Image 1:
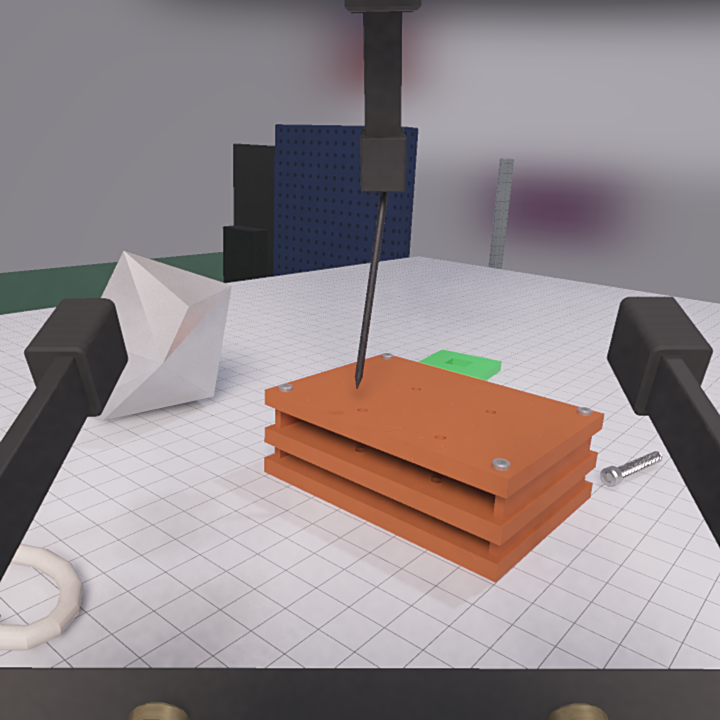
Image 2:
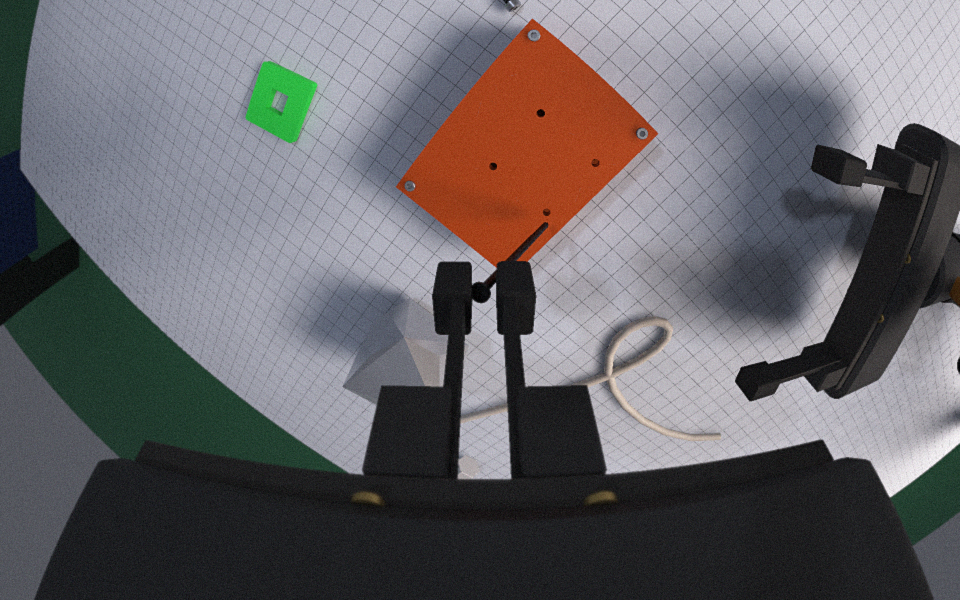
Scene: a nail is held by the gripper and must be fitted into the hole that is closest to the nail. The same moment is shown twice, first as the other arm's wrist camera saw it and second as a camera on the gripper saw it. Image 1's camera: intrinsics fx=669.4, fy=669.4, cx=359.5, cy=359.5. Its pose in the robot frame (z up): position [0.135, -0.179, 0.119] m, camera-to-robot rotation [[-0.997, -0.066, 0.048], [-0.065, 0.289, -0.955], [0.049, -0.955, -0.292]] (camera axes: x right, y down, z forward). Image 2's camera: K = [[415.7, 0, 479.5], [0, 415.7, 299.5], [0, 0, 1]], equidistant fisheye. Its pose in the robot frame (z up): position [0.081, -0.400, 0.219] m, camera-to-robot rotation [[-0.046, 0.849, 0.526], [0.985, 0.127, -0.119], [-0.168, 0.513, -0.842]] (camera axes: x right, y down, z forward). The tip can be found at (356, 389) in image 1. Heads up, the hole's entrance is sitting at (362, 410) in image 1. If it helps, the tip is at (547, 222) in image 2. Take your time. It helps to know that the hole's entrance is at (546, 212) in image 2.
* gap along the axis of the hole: 0.0079 m
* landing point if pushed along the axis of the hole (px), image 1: (355, 410)
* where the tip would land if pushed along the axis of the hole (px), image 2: (547, 217)
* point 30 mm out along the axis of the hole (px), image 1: (366, 327)

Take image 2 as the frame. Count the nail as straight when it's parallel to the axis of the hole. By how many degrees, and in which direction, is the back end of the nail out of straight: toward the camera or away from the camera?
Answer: 5°, toward the camera
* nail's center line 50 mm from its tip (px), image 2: (513, 258)

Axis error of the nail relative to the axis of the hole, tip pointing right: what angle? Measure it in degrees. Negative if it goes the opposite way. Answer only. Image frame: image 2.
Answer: 13
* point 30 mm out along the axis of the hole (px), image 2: (544, 236)
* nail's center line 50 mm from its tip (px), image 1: (377, 244)

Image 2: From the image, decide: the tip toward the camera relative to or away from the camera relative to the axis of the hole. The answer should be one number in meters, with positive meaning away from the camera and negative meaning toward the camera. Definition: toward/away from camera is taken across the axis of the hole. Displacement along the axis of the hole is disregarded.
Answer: 0.0023

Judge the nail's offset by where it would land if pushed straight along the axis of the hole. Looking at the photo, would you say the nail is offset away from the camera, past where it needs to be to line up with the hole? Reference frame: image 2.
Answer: Yes

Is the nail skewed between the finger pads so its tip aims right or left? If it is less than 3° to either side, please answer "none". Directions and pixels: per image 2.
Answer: right

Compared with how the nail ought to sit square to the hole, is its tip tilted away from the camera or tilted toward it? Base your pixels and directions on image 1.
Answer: Toward it

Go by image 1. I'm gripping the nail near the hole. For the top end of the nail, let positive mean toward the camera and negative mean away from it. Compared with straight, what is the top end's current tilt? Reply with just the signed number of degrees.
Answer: -13
